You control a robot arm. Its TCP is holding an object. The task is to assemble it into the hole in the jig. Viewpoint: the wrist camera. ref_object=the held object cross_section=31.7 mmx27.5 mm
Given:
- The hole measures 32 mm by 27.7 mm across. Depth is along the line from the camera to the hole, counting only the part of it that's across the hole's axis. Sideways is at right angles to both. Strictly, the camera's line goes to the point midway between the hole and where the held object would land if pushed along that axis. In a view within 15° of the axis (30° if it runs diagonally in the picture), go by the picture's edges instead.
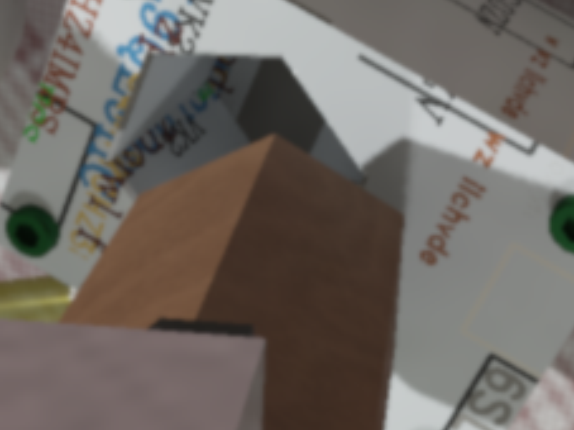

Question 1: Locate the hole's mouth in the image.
(232, 169)
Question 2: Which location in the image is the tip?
(271, 267)
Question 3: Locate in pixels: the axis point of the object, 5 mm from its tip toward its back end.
(263, 291)
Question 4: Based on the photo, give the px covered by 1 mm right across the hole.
8.8
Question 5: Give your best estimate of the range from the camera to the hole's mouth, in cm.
14.3 cm
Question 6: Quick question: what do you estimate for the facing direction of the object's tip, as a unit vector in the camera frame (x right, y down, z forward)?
[0.00, -0.29, 0.96]
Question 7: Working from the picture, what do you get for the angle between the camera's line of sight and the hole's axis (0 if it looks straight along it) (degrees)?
38°
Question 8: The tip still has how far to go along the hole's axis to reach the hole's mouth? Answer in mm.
10.5 mm
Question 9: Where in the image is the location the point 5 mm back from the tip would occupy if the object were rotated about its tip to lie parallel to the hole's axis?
(251, 293)
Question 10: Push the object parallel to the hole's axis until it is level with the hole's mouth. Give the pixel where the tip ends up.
(309, 220)
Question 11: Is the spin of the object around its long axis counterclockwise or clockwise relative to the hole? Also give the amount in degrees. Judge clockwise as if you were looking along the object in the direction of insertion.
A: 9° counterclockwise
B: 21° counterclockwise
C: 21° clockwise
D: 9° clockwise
B
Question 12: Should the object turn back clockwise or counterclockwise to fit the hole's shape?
clockwise
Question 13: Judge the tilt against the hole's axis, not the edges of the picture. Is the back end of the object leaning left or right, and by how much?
Right, 9°
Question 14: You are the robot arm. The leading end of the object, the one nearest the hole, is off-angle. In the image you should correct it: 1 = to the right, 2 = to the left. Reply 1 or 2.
1
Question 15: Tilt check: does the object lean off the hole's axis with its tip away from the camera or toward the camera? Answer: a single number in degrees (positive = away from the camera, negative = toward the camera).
13
